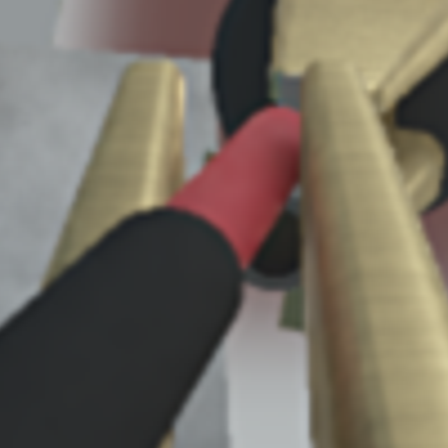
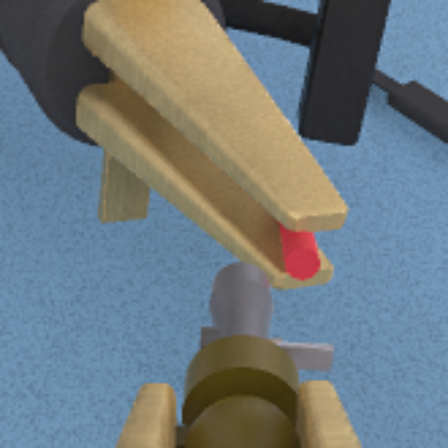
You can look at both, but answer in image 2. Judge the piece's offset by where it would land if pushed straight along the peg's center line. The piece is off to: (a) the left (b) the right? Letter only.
a

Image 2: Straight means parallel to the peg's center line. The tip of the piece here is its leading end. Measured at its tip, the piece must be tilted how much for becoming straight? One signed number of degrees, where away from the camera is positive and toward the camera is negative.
+2.7°

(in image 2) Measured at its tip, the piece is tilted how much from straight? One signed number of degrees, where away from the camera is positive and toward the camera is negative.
-2.7°

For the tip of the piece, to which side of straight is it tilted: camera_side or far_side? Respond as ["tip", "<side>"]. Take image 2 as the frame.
["tip", "camera_side"]

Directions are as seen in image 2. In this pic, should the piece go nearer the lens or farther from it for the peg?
Farther
